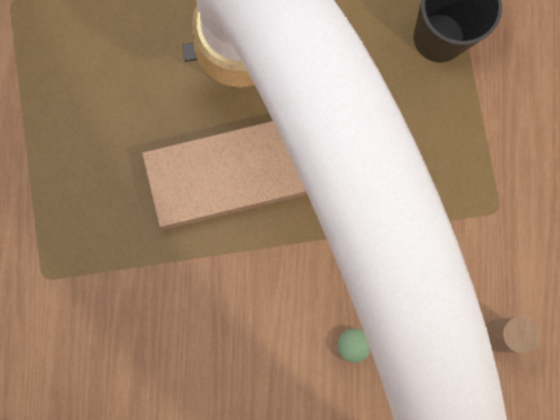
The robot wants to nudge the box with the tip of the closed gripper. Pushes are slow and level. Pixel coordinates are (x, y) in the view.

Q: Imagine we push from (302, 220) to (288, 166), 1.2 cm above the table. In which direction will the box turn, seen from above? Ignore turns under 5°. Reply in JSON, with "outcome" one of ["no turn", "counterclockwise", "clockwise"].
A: {"outcome": "counterclockwise"}
